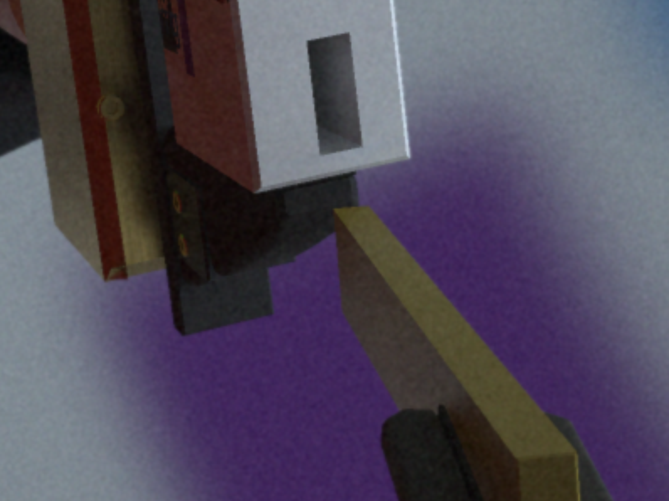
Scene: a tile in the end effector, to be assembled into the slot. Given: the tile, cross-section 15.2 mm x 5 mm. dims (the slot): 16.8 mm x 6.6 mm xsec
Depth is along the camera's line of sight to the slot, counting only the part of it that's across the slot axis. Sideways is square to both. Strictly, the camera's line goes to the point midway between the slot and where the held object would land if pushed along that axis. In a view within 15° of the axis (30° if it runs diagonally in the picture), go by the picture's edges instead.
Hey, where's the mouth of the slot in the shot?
(334, 94)
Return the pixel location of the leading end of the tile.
(354, 258)
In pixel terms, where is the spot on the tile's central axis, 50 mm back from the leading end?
(445, 388)
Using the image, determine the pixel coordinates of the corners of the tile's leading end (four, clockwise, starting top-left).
(333, 208), (368, 205), (376, 307), (341, 311)
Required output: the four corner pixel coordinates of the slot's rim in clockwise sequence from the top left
(306, 40), (349, 32), (362, 146), (320, 156)
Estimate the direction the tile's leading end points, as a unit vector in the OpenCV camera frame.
[0.01, -0.11, 0.99]
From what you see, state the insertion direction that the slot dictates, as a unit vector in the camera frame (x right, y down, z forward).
[-0.24, -0.13, 0.96]
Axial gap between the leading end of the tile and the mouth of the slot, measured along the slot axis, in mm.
1.1 mm
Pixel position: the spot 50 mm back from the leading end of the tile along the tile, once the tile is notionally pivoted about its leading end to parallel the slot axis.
(560, 392)
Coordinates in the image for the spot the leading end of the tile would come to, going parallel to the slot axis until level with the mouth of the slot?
(351, 256)
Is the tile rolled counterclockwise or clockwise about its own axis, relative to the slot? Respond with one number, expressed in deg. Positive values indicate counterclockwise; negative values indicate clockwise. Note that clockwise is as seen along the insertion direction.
-2.8
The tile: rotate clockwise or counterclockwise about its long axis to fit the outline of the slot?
counterclockwise
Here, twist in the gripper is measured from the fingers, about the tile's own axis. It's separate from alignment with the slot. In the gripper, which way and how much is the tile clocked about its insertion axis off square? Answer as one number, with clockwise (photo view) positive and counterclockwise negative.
-6.4°
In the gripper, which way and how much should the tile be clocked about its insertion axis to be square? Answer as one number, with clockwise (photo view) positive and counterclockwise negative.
6.4°
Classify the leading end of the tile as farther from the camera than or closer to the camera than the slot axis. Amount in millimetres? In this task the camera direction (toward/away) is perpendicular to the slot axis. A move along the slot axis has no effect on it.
farther, 14.4 mm
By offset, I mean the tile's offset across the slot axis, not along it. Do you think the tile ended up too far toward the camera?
No
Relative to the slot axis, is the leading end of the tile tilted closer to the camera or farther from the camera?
farther
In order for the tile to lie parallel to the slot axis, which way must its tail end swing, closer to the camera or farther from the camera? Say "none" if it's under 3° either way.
farther
